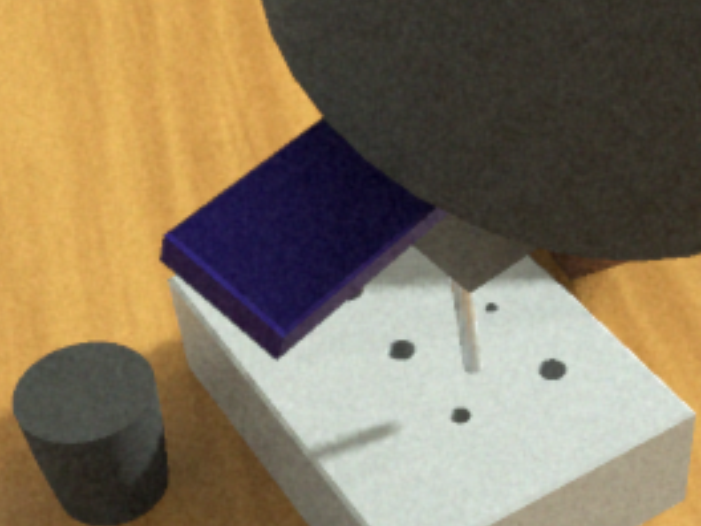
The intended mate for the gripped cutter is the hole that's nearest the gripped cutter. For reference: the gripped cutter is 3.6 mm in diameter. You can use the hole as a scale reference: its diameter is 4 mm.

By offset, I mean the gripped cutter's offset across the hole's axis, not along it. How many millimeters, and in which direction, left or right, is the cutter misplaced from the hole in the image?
3 mm, right

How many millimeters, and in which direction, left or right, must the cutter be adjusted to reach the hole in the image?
3 mm, left

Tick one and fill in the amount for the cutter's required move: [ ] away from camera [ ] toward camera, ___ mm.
Toward camera, 4 mm

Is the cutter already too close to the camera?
No

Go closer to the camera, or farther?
Closer.

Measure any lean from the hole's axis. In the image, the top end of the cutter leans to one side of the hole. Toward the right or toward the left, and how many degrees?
Toward the left, 4°

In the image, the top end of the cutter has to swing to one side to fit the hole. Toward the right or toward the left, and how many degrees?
Toward the right, 4°

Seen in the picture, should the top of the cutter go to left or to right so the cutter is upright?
right

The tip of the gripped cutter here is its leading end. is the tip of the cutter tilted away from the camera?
yes

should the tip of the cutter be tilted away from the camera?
no

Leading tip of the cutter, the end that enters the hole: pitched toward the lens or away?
Away
